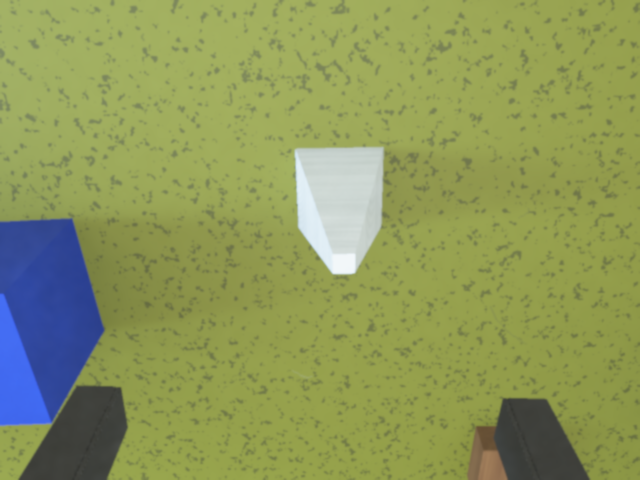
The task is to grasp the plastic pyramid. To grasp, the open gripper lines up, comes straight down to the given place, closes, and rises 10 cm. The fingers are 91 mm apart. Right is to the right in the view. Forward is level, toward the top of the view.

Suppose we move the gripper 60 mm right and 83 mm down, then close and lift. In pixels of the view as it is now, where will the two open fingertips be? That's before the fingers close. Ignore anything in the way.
[356, 246] and [600, 254]

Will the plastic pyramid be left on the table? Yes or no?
Yes

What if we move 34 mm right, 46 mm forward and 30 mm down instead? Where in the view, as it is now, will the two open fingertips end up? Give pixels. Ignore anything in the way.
[266, 185] and [625, 197]

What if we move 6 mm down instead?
[132, 391] and [491, 401]

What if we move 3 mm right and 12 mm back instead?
[144, 443] and [502, 454]

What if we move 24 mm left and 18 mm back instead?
[42, 459] and [393, 469]
